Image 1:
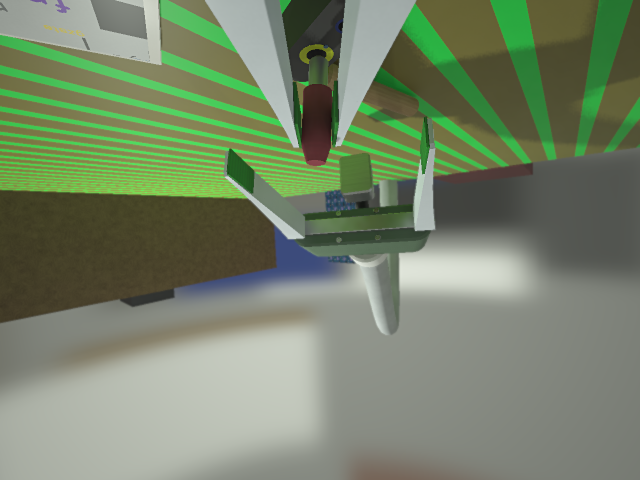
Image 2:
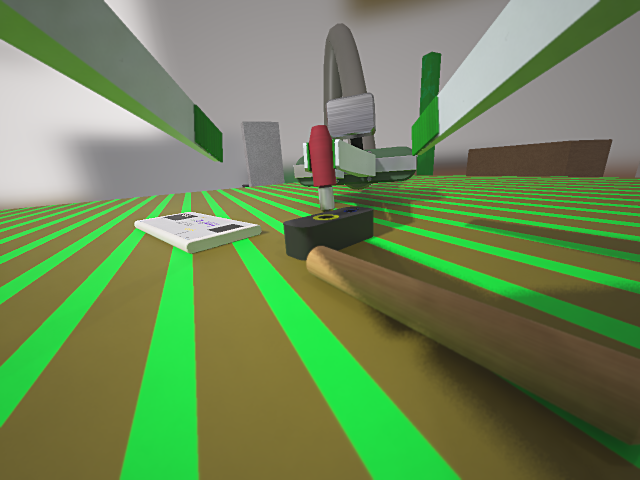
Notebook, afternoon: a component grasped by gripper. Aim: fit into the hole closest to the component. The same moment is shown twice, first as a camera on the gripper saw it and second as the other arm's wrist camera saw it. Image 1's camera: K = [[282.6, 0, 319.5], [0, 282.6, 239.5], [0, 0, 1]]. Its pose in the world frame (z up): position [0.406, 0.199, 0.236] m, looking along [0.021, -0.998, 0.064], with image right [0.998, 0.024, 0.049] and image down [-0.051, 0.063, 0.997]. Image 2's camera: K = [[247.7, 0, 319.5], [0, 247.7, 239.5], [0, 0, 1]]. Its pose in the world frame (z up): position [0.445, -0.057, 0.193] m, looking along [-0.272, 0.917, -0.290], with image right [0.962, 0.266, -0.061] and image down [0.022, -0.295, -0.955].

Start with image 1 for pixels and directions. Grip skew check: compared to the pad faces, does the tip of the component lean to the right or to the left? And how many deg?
Right, 3.4°

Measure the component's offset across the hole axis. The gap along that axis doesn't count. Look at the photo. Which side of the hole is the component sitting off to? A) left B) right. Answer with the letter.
B

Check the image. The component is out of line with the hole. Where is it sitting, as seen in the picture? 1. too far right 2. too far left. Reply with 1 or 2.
1

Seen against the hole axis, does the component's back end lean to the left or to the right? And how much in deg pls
Left, 4.3°

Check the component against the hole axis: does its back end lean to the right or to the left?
Left

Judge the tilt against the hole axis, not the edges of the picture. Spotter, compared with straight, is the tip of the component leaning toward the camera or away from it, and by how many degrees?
Away from the camera, 6.0°

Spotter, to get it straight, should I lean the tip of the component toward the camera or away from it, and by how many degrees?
Toward the camera, 6.0°
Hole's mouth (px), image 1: (316, 55)
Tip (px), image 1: (318, 60)
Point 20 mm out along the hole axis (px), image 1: (318, 103)
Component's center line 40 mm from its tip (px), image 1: (316, 153)
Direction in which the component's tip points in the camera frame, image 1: [0.03, -1.00, 0.04]
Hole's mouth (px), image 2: (325, 217)
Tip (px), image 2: (327, 211)
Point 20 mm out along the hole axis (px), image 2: (323, 180)
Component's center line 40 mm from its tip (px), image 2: (319, 135)
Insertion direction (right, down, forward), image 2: [0.06, 0.96, 0.29]
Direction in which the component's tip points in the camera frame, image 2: [0.11, 0.98, 0.17]
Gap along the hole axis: 3.0 mm
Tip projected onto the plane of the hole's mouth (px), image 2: (328, 216)
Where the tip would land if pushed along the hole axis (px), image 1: (318, 52)
